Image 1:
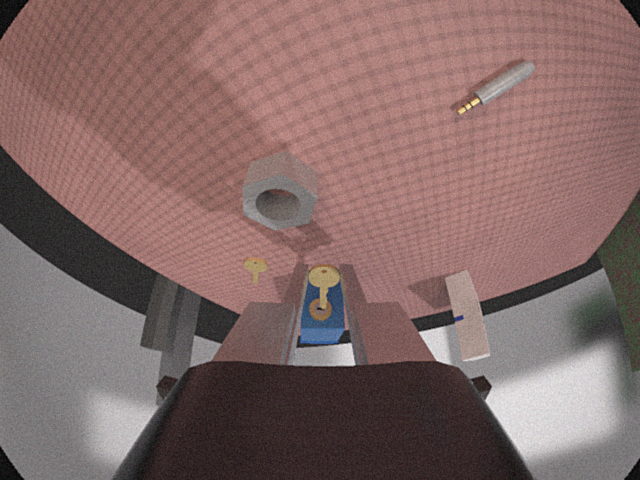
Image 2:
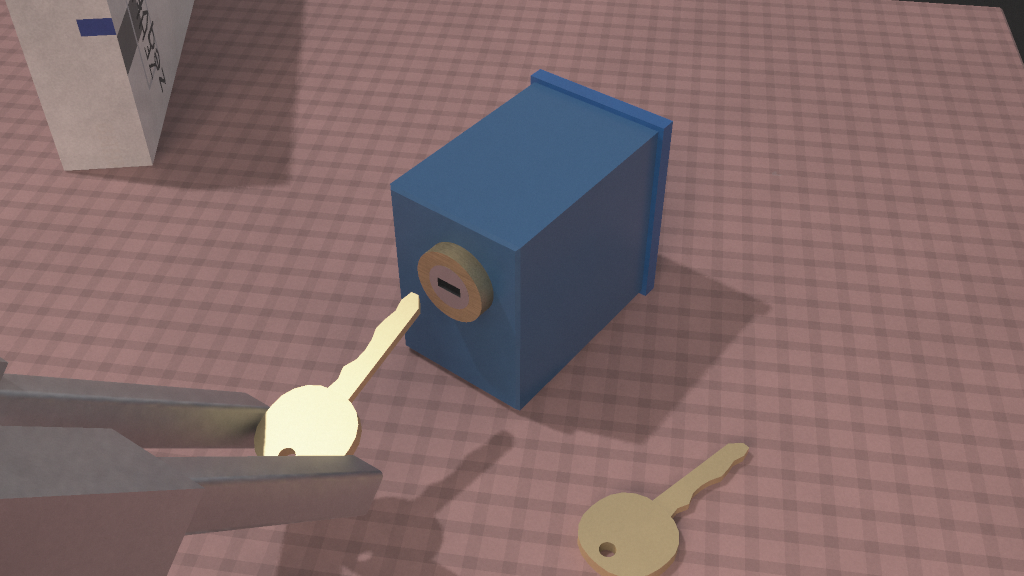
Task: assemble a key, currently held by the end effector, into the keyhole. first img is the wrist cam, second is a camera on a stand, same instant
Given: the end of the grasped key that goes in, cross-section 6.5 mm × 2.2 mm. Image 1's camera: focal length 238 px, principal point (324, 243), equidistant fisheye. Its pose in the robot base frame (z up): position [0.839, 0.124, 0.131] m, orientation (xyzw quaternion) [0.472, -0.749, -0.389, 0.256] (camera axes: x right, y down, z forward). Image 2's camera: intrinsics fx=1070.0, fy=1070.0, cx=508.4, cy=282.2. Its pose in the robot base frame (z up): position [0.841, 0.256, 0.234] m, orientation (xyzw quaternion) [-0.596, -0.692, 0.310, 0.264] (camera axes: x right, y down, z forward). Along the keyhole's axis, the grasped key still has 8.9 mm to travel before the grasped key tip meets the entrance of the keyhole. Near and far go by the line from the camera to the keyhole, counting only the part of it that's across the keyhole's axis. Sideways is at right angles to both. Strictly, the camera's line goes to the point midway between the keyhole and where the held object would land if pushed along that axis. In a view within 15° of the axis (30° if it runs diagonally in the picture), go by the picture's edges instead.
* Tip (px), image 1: (324, 307)
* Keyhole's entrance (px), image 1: (320, 308)
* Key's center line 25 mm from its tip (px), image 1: (324, 289)
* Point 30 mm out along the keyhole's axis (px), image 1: (322, 296)
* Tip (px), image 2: (415, 296)
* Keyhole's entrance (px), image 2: (449, 287)
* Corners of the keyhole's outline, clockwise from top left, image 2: (437, 277), (460, 289), (460, 297), (438, 285)
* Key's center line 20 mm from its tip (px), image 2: (365, 361)
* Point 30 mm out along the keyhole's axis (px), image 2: (362, 358)
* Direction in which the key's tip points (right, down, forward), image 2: [0.54, -0.73, 0.41]
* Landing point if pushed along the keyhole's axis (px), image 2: (440, 276)
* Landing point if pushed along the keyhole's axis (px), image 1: (323, 311)
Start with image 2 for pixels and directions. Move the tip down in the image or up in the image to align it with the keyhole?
Down
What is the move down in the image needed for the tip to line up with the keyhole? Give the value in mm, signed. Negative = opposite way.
3
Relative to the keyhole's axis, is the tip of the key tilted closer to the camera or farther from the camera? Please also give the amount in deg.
10° closer
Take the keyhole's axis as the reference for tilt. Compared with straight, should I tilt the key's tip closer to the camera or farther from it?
Farther from the camera.
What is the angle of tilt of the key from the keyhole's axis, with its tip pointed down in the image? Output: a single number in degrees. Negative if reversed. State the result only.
-12
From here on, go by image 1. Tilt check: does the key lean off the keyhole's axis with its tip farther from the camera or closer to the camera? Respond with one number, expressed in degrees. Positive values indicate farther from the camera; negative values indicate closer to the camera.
-14
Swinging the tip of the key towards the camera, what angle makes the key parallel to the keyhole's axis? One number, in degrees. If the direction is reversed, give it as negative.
-14
